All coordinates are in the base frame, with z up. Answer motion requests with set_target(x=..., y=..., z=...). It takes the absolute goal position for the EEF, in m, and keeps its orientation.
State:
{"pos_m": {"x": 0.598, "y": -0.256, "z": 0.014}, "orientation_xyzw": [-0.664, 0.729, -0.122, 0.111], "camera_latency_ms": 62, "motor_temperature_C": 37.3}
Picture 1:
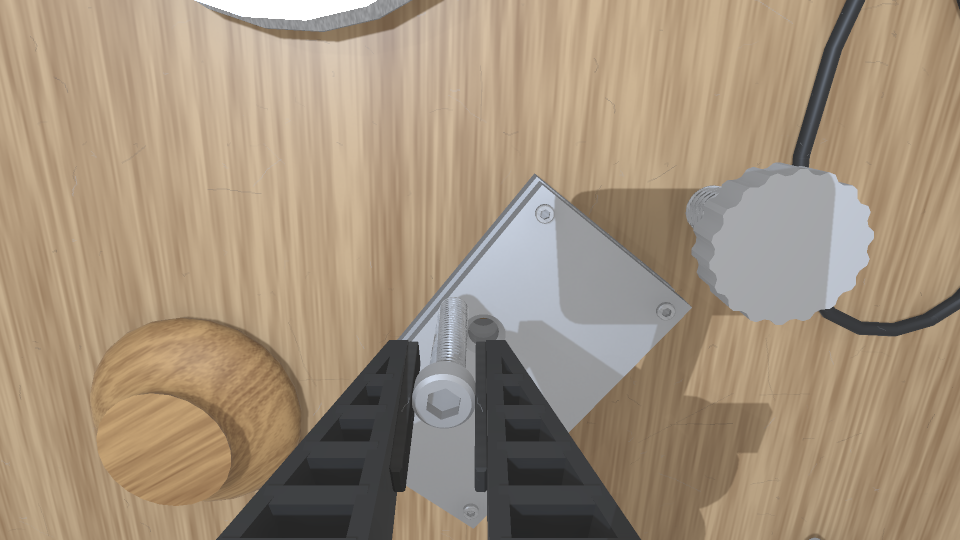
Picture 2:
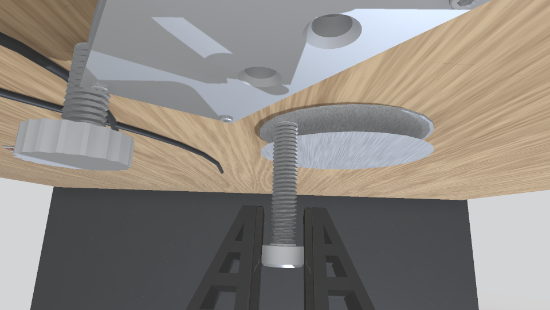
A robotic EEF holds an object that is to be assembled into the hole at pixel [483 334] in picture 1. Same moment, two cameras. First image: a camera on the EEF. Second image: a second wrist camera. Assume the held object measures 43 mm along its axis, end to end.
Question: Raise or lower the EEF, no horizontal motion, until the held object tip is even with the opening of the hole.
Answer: set_target(x=0.598, y=-0.256, z=0.004)
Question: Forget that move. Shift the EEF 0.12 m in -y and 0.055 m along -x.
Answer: set_target(x=0.543, y=-0.376, z=0.014)
